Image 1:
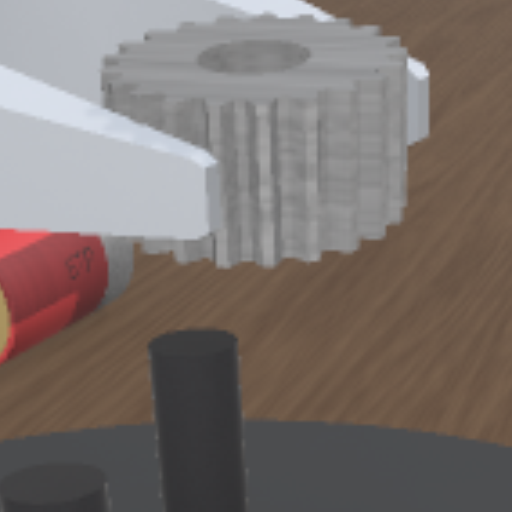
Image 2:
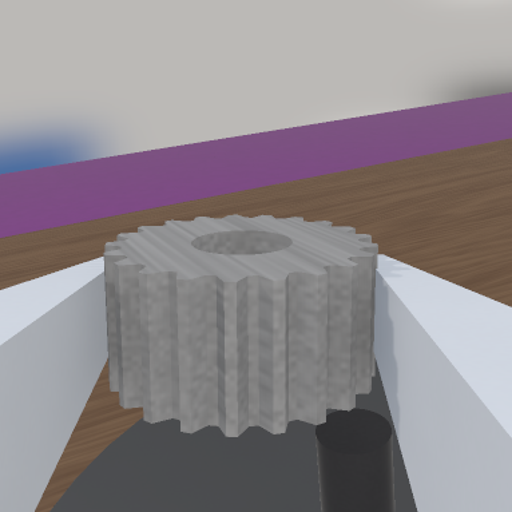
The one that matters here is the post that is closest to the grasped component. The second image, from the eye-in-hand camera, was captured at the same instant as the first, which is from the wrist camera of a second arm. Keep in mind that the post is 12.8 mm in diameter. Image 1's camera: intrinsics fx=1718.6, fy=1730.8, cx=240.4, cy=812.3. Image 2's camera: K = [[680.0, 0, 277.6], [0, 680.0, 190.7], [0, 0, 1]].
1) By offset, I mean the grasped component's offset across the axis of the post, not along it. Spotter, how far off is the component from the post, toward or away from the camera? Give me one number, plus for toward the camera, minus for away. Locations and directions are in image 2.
+1.8 mm
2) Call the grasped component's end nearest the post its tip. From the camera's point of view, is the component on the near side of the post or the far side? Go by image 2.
The near side.
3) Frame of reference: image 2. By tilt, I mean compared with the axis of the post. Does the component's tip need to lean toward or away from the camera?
It needs to lean away from the camera.
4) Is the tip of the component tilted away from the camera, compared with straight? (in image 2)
No
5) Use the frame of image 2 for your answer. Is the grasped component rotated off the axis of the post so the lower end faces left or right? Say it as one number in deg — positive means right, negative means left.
-5
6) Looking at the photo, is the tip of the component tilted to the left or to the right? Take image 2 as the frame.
To the left.
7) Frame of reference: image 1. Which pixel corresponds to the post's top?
(192, 342)
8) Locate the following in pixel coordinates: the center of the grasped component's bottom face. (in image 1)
(259, 210)
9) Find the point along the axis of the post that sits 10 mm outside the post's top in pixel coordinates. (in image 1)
(187, 270)
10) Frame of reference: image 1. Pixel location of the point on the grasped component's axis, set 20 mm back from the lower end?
(253, 63)
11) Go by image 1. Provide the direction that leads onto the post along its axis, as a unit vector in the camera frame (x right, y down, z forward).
[0.06, 0.84, 0.53]
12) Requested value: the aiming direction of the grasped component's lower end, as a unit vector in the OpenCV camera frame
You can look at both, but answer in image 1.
[0.05, 0.77, 0.63]
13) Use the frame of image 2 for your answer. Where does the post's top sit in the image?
(353, 430)
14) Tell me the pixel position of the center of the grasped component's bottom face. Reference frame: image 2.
(243, 368)
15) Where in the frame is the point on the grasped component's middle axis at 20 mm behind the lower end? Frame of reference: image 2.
(242, 247)
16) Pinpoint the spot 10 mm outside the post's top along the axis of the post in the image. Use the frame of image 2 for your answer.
(350, 377)
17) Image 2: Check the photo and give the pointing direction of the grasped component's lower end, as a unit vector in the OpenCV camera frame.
[0.00, 0.99, 0.17]
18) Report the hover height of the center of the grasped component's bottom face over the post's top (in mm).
14.1 mm
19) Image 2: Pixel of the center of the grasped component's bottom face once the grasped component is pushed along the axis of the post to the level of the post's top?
(251, 444)
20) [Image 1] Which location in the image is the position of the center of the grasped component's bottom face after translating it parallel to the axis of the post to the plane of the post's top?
(265, 309)
